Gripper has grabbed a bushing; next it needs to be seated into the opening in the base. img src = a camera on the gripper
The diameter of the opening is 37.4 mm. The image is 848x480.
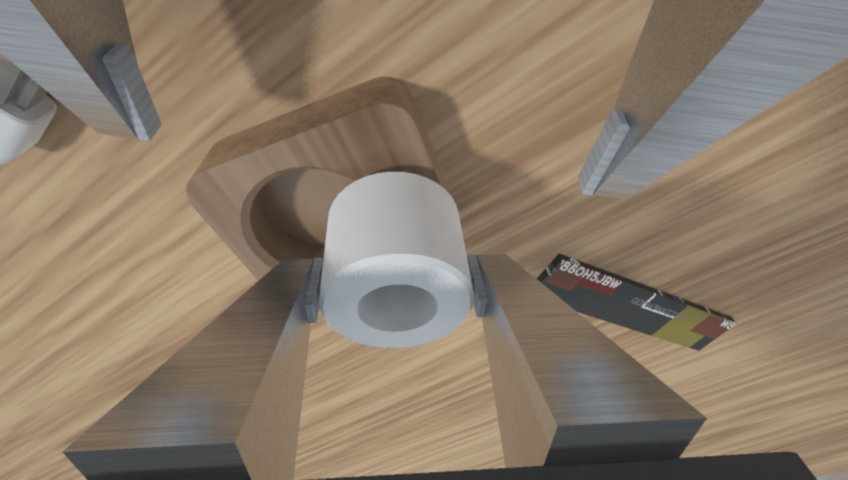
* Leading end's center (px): (394, 224)
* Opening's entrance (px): (317, 231)
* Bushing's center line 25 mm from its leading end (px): (397, 298)
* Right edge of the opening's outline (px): (384, 237)
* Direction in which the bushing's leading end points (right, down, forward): [-0.08, -0.72, 0.69]
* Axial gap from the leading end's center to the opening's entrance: 3.2 mm
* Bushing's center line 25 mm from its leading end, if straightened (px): (395, 290)
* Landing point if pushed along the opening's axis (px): (394, 217)

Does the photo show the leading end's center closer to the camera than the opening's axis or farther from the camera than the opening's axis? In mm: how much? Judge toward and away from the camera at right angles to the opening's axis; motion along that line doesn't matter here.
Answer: Closer, 7.5 mm

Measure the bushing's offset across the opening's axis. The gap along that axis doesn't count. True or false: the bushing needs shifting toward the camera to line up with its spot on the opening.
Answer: False

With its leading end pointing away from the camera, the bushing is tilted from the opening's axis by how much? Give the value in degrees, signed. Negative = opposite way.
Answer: -6.1

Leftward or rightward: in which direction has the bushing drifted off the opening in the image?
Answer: Rightward

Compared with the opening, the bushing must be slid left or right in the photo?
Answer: Left

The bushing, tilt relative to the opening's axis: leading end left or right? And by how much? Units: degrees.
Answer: Left, 1.8°

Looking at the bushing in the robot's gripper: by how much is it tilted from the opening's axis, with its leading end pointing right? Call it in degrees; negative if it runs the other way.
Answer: -1.8
